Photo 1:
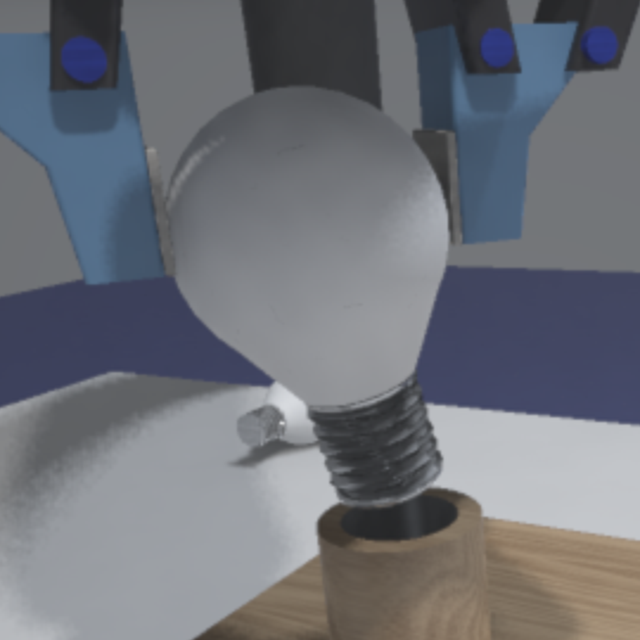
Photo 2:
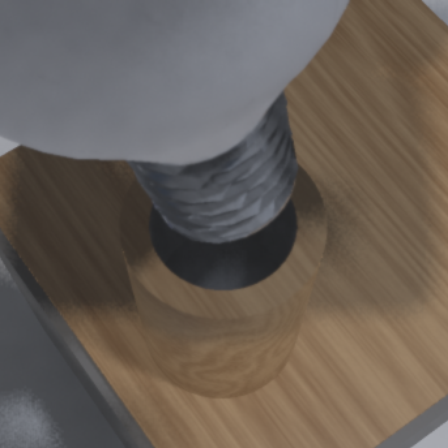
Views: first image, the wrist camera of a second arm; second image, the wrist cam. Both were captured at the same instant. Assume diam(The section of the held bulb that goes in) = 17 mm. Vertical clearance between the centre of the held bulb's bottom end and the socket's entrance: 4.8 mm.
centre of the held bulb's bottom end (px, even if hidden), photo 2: (224, 177)
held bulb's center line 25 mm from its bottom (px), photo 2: (159, 12)
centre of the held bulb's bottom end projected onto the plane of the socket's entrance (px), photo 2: (224, 201)
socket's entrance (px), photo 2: (223, 223)
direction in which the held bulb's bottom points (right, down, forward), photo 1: [0.22, 0.87, 0.45]
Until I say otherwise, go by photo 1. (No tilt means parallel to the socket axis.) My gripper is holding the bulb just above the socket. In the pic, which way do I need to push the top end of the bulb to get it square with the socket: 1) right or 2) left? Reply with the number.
1
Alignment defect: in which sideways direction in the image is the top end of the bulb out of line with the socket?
Left
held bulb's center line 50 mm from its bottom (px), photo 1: (281, 144)
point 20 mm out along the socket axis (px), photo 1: (388, 386)
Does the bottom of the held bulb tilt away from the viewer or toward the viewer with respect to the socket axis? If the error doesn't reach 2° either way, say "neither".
away
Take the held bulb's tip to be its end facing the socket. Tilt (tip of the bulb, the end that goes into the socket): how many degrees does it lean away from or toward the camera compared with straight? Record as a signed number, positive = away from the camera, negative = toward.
7°
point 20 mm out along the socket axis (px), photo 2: (225, 109)
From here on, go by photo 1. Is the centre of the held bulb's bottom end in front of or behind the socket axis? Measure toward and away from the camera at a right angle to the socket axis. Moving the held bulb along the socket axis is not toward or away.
behind
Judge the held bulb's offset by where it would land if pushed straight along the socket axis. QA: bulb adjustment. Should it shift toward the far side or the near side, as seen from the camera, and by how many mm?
Near side, 2.8 mm
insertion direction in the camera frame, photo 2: [0.01, 0.30, 0.95]
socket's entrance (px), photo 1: (399, 516)
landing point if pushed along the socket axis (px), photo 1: (393, 510)
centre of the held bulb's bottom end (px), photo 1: (390, 480)
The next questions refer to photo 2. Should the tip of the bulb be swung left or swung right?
It should be swung left.
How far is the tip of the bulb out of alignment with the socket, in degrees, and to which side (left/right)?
13 degrees, right
